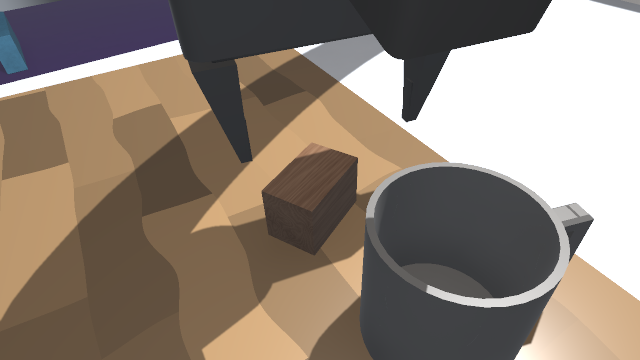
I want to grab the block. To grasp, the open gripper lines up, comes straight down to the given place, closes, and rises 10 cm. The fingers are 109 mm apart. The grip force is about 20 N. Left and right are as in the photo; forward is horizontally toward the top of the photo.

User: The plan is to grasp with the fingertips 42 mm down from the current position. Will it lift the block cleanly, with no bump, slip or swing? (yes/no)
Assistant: no
